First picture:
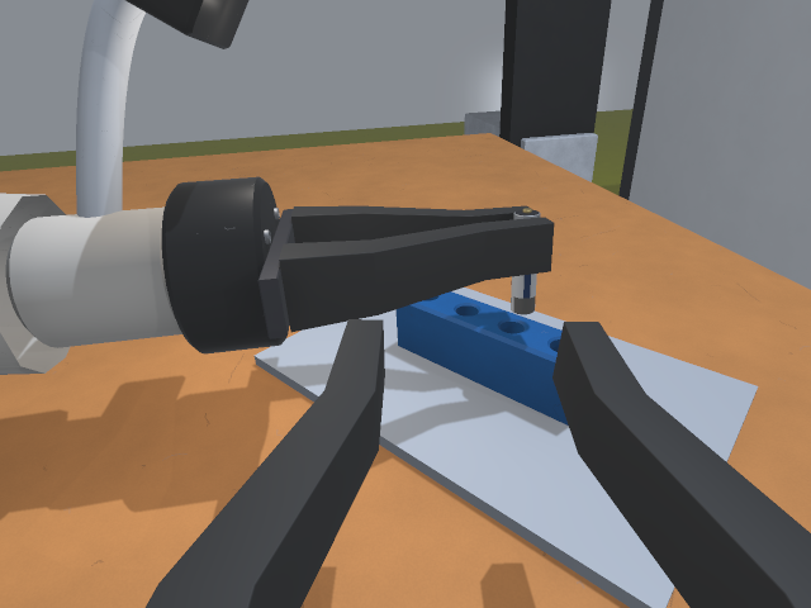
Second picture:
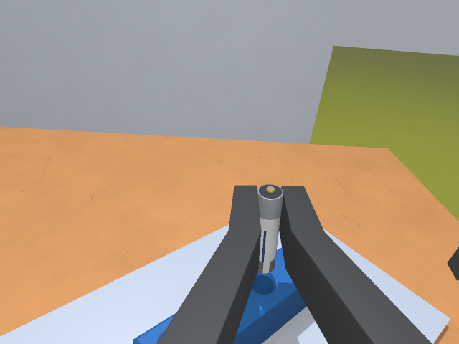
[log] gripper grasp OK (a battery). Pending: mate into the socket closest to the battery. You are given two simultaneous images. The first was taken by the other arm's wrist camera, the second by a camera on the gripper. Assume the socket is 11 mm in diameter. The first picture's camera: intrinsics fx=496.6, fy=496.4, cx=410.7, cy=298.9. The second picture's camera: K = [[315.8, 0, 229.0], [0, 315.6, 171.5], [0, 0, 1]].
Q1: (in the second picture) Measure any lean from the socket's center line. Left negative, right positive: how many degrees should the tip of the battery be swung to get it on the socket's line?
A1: -4°
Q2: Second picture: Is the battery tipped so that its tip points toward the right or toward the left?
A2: Its tip points toward the right.
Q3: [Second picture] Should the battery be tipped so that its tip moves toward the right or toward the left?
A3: Its tip should move toward the left.
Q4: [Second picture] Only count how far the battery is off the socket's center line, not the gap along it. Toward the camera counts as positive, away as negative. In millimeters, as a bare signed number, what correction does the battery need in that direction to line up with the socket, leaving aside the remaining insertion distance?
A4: 4.2
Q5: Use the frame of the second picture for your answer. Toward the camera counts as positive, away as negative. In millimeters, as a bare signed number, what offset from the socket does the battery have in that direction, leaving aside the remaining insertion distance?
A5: -4.2
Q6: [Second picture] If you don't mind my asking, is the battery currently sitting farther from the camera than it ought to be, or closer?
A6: farther
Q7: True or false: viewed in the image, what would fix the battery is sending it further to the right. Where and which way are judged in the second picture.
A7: True
